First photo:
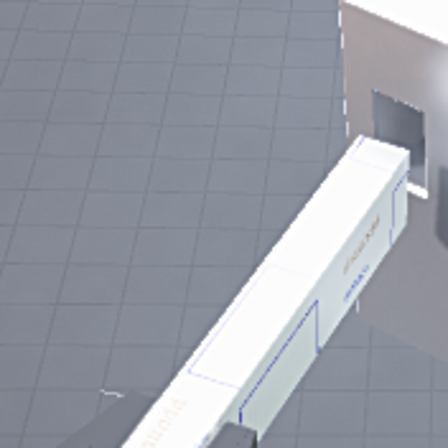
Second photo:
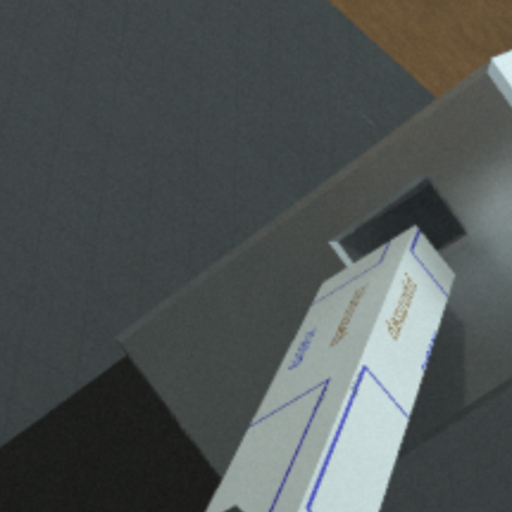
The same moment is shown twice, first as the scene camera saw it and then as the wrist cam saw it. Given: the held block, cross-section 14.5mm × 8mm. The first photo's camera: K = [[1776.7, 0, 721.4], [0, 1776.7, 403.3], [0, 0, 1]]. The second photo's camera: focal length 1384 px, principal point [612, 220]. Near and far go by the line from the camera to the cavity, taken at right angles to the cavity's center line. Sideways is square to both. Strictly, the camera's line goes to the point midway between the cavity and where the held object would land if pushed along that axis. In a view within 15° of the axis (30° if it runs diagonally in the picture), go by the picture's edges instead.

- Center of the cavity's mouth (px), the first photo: [399, 144]
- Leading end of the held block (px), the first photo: [383, 180]
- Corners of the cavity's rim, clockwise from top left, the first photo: [375, 94], [421, 114], [423, 193], [379, 173]
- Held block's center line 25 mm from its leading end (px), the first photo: [314, 276]
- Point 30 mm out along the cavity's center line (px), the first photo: [275, 238]
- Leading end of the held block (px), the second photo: [389, 278]
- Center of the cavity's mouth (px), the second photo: [400, 239]
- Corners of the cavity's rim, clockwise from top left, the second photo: [335, 243], [425, 178], [465, 235], [375, 297]
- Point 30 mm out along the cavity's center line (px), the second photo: [309, 301]
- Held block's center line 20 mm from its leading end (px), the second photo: [355, 359]
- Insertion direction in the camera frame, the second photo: [0.18, -0.21, 0.96]
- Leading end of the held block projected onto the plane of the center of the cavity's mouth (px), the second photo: [410, 262]
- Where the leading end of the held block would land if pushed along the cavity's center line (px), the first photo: [416, 155]
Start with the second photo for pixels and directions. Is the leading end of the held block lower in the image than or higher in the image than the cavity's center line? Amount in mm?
3.0 mm lower
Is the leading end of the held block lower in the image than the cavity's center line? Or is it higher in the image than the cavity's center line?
Lower
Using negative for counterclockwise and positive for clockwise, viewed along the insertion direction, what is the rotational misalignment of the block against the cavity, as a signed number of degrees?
+3°
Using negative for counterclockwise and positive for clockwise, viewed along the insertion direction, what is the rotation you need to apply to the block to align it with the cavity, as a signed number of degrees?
-3°
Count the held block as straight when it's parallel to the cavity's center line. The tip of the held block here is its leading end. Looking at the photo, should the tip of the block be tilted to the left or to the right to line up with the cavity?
To the right.
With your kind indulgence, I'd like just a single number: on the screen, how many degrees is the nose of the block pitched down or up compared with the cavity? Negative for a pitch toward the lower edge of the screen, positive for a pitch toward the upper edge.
+12°
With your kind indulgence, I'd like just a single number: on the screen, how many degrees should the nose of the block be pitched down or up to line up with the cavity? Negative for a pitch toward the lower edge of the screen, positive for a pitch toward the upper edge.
-12°
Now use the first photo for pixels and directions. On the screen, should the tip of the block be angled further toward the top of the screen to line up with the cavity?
No
